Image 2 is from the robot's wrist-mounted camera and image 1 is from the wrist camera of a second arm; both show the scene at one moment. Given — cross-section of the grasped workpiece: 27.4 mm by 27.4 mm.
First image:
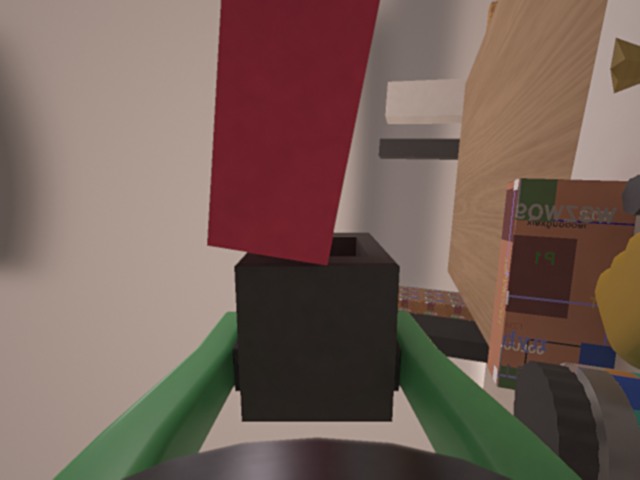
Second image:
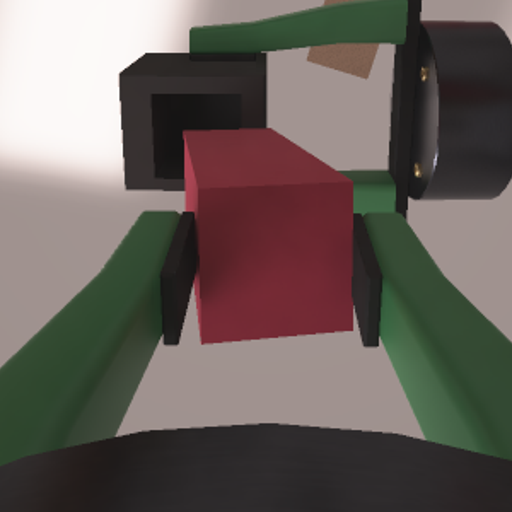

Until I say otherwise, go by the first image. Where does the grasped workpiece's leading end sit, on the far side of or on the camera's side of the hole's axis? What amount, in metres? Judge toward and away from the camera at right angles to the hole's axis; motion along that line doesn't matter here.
0.010 m to the camera's side

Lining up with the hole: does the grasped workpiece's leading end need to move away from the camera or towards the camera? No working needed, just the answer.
away

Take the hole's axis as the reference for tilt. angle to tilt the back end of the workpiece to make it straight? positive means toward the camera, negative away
-11°

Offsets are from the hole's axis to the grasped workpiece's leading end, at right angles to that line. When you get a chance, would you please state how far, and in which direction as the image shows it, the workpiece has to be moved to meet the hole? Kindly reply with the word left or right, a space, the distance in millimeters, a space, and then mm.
right 11 mm

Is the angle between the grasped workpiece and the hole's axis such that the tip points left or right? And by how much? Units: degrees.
9 deg left
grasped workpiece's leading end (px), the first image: [275, 234]
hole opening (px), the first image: [314, 245]
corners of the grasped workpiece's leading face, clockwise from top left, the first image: [235, 211], [326, 226], [327, 265], [206, 245]
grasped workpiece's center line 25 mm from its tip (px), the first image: [288, 136]
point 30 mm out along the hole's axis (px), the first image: [313, 139]
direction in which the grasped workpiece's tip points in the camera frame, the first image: [-0.17, 0.92, 0.36]
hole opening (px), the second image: [197, 137]
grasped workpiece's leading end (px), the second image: [228, 173]
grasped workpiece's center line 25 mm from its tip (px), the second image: [238, 190]
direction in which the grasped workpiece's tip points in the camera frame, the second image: [-0.17, -0.08, 0.98]
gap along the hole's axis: 0.005 m
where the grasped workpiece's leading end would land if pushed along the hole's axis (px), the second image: [229, 167]
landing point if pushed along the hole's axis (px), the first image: [275, 253]

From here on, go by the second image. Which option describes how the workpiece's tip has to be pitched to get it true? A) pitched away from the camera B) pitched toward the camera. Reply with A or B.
B

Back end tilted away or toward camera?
toward

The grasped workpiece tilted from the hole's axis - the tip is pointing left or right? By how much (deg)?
7 deg left

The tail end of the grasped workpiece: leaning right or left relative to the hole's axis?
right
